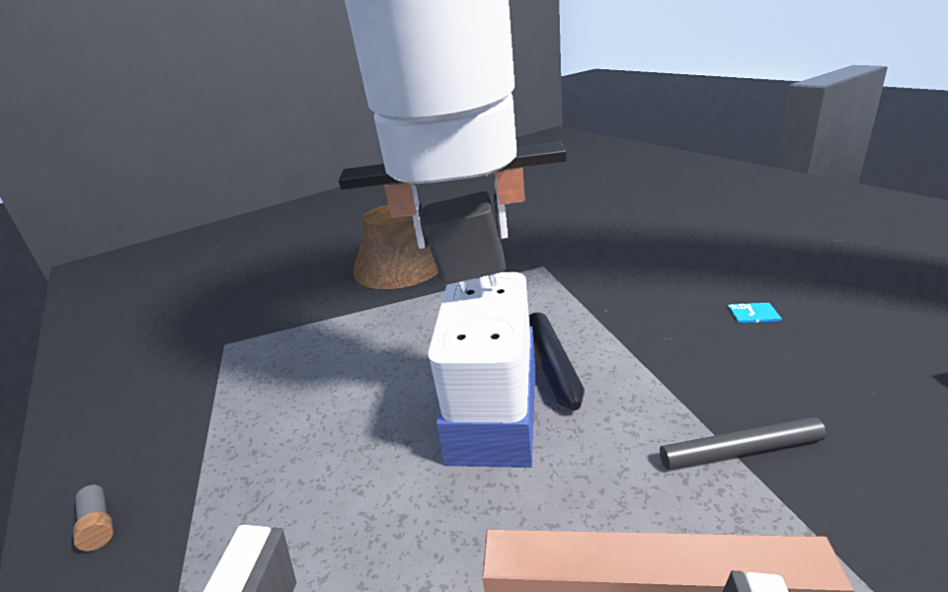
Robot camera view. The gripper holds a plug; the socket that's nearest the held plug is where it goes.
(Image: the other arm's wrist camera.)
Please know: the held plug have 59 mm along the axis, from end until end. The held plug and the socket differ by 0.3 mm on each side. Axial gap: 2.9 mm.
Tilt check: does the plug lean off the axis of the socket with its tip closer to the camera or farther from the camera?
farther

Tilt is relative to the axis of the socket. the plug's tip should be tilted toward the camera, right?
yes

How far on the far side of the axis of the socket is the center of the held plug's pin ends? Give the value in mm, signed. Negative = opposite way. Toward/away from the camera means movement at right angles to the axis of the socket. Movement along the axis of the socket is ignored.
0

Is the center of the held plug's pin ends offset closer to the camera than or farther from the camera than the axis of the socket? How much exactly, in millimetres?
0 mm

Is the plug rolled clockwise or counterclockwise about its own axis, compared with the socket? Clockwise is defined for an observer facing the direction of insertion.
counterclockwise

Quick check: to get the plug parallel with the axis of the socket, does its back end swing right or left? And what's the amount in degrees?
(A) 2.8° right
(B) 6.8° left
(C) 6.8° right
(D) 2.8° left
C

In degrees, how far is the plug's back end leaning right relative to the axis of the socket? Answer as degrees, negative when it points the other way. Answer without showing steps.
-6.8
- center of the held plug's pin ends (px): [479, 288]
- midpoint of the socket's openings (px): [485, 291]
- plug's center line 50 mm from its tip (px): [459, 220]
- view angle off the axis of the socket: 55.2°
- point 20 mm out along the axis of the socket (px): [481, 264]
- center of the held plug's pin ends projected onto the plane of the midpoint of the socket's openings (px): [479, 292]
